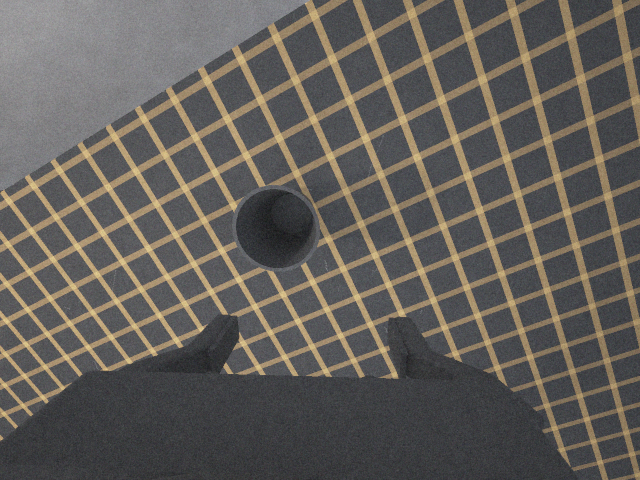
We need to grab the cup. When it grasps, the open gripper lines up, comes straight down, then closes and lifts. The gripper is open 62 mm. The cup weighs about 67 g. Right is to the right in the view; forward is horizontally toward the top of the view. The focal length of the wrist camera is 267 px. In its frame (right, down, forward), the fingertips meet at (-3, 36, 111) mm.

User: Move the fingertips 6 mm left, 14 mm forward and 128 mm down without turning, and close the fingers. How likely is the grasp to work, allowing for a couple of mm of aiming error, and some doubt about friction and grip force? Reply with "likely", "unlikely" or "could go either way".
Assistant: unlikely

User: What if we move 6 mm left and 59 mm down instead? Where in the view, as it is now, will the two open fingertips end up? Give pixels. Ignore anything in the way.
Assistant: (262, 273) and (360, 273)

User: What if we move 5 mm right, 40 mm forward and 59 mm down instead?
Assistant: (276, 210) and (381, 209)
